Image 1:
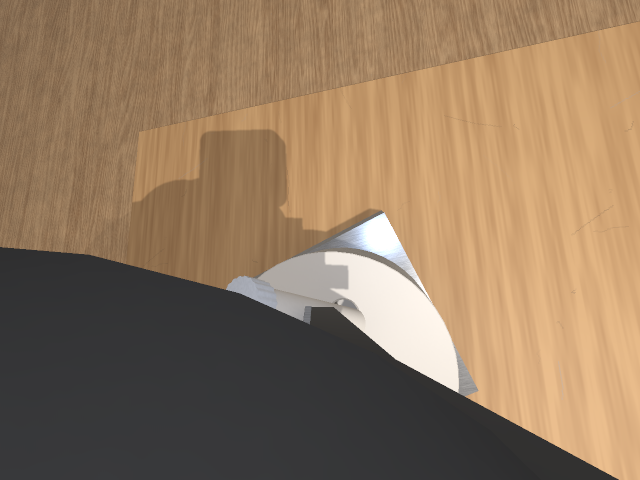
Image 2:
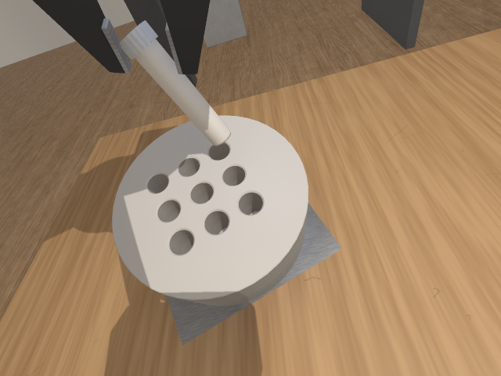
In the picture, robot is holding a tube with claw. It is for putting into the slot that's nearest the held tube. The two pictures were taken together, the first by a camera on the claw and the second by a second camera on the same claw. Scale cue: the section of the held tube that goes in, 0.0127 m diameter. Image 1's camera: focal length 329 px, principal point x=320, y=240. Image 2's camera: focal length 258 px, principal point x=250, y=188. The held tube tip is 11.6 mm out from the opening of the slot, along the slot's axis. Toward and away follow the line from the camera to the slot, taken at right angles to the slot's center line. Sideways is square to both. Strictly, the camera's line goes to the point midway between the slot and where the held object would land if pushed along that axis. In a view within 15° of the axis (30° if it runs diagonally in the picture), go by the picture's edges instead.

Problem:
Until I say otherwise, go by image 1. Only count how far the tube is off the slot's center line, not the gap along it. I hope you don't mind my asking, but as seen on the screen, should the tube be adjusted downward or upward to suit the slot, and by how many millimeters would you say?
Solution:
Upward, 1 mm
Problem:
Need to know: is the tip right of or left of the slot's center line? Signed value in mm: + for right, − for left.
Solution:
5
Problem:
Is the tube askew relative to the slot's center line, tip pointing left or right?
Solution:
Right
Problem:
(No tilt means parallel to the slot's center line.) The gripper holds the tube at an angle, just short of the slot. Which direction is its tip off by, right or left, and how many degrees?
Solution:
Right, 26 degrees
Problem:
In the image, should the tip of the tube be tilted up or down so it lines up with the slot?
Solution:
up
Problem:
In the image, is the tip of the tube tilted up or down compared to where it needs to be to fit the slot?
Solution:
down
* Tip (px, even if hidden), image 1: x=353, y=323
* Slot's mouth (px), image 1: x=343, y=314
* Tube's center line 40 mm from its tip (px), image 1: x=292, y=313
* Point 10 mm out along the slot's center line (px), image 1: x=341, y=319
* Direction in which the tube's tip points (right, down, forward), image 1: [0.58, 0.28, 0.76]
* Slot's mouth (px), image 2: x=218, y=150
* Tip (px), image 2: x=222, y=138
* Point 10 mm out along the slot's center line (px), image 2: x=214, y=140
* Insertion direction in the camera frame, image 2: [0.15, 0.46, 0.87]
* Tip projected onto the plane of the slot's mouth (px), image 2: x=227, y=150
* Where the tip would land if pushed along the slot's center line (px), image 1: x=355, y=317
